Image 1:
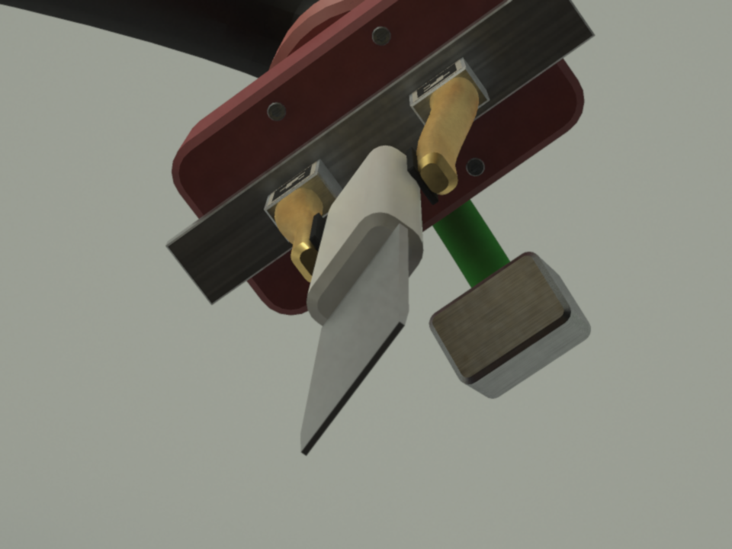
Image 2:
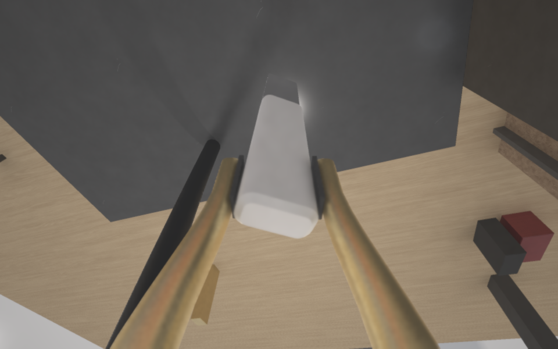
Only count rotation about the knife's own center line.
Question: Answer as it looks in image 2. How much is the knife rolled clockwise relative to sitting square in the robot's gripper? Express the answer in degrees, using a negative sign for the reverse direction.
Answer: 18

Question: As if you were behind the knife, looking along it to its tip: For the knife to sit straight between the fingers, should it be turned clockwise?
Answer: No

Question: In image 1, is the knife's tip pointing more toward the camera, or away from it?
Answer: Toward

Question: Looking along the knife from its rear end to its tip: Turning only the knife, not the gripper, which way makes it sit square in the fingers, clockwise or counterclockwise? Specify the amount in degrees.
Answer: 18° counterclockwise

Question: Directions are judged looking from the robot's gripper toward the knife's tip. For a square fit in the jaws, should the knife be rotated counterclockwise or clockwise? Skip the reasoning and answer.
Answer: Counterclockwise
